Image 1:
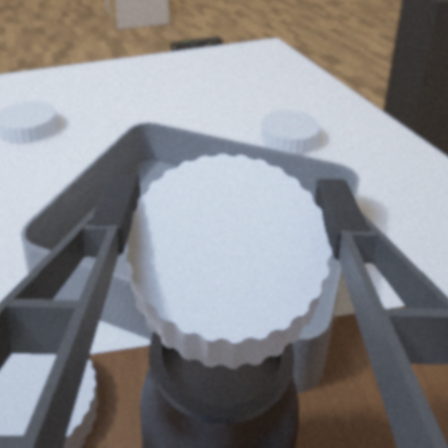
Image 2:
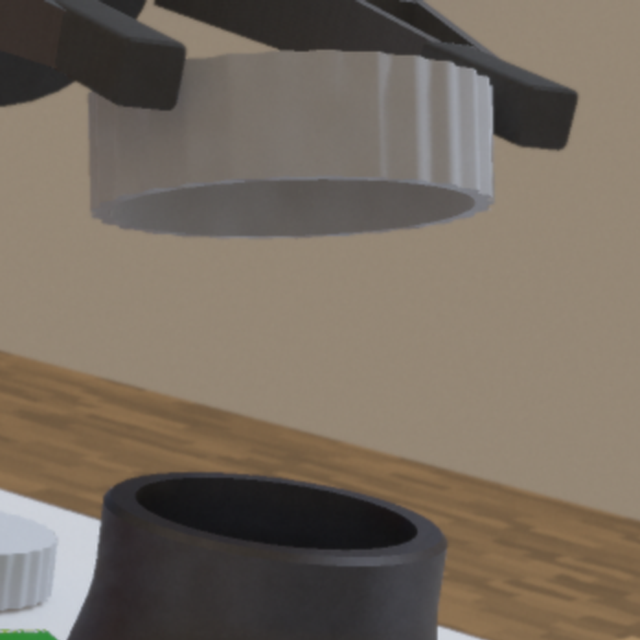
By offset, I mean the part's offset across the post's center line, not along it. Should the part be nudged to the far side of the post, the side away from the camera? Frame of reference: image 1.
Yes
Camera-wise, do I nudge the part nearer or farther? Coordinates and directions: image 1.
farther
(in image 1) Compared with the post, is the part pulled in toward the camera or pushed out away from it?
Pulled in
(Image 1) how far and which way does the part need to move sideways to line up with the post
0.8 mm left
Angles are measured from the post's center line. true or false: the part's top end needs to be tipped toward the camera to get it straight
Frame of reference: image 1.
false
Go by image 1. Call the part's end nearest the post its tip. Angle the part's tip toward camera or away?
toward
